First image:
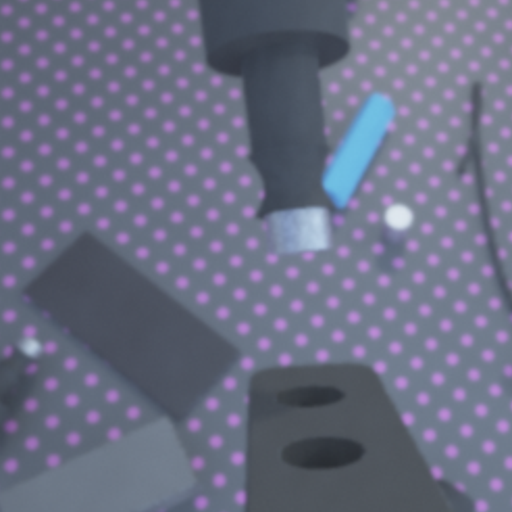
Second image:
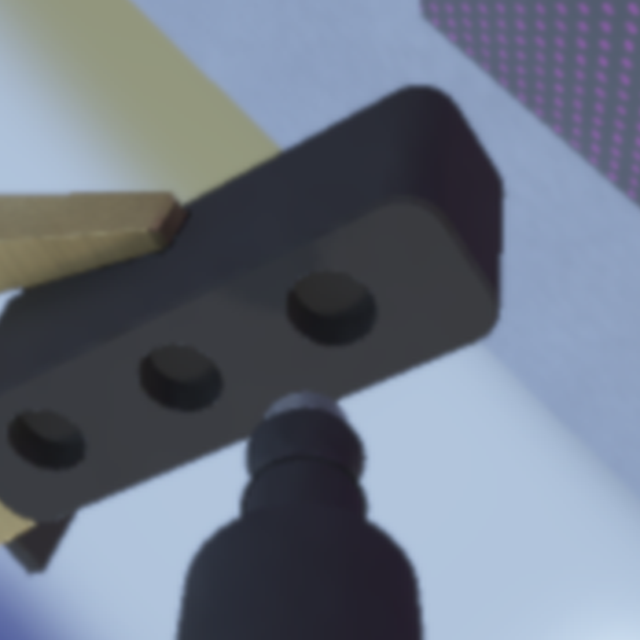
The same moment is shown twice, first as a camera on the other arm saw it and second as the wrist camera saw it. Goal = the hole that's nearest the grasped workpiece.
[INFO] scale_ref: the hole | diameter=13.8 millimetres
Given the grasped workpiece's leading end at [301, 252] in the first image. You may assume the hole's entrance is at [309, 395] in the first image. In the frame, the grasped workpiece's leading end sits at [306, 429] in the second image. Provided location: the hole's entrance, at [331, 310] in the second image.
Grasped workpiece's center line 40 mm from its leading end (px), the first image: [275, 29]
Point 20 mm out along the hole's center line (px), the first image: [305, 296]
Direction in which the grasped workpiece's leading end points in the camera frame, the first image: [0.11, 0.98, 0.14]
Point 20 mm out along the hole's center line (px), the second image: [314, 393]
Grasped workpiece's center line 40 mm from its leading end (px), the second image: [300, 627]
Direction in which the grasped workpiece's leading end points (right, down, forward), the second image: [0.01, -0.52, 0.86]
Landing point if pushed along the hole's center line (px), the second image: [331, 306]
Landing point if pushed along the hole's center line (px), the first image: [307, 394]
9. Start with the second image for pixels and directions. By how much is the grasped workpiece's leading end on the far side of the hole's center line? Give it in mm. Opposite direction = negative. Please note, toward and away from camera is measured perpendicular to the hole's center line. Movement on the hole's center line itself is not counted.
-1
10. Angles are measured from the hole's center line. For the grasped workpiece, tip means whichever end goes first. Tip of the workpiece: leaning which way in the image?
Left
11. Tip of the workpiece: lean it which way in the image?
Right
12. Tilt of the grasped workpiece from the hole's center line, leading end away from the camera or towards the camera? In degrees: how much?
Away, 9.9°
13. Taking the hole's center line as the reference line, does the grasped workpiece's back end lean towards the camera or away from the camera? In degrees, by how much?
Towards, 9.9°
